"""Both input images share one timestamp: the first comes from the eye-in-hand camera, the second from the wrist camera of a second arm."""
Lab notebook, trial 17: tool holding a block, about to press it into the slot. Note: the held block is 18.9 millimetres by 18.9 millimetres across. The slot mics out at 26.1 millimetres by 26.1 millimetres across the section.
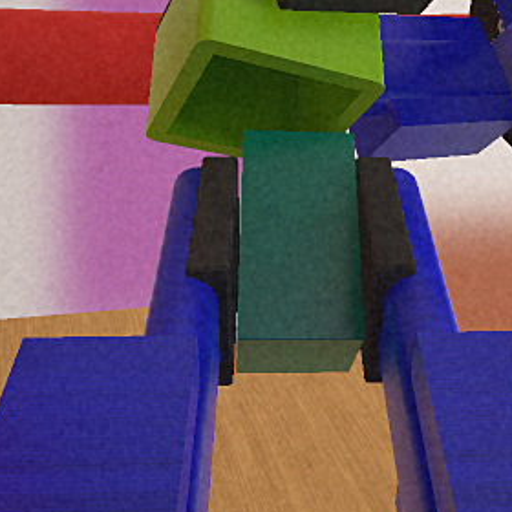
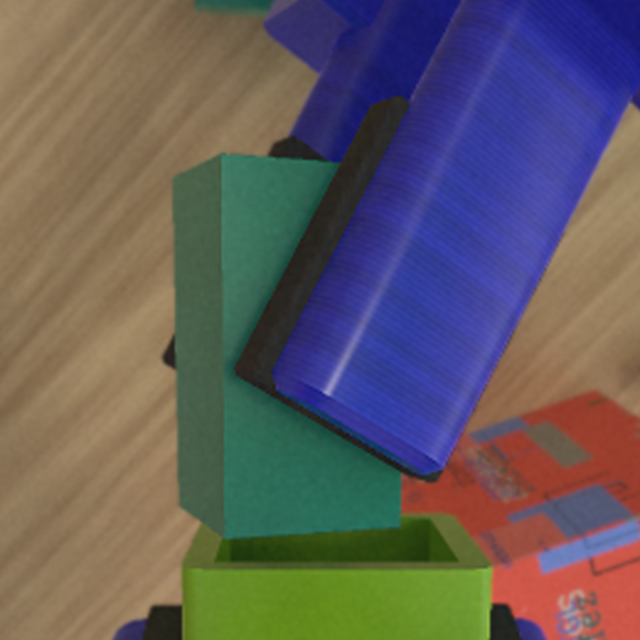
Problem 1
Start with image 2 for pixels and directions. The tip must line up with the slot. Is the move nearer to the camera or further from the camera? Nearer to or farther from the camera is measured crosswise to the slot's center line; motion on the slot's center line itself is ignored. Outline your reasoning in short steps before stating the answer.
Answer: Image 2: tip at (284, 517), slot at (333, 537)
Image 1: tip at (295, 158), slot at (260, 113)
Let g be the gap along the axis, d the offset away from image 2's camera, and s the offset to the right in image 2
s ≈ -5.6 mm
In image 2 it looks 2.2 mm out along the axis: 0.98 g + 0.2 d = 2.2
In image 1 it looks 6.3 mm across the axis (right is positive): -0.93 d + 0.38 s = 6.3
Solving: g = 4.1 mm, d = -9.1 mm
Final answer: Further

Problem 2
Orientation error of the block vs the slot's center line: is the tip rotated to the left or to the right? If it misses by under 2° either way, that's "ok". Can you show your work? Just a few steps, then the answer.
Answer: Tip at (284, 517)
30 mm back along its center line: (285, 231)
If it were straight, that would be at (284, 231)
The difference has a component of 0.6 px to the right
At about 9.71 px/mm, that's 0.6 / 9.71 = 0.1 mm
Its back end leans asin(0.1 / 30) = 0° that way
Final answer: ok

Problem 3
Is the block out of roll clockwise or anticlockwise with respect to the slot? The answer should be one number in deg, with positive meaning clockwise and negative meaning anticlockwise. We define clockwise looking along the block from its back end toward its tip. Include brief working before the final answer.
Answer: Across its tip, its midline runs from (199, 522) to (364, 512)
Matched to the slot, that would run from (197, 516) to (371, 517)
So it's rolled about 20° anticlockwise
Final answer: -20

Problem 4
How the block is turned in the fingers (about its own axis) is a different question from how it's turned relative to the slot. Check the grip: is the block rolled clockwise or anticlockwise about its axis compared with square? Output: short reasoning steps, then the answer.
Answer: Across its tip, its midline runs from (199, 522) to (364, 512)
Square in the fingers, that would run from (200, 522) to (362, 511)
So it's rolled about 2° clockwise
Final answer: Clockwise
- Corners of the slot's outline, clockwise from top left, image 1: (213, 53), (362, 91), (298, 160), (165, 133)
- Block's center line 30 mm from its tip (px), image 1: (296, 321)
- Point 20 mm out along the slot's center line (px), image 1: (259, 218)
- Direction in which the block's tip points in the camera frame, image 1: [-0.03, -0.85, 0.52]
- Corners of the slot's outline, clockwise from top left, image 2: (229, 516), (430, 517), (459, 562), (213, 561)
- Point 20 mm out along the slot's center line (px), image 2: (335, 366)
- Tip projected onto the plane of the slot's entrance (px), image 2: (284, 553)
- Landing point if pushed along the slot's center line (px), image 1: (294, 138)
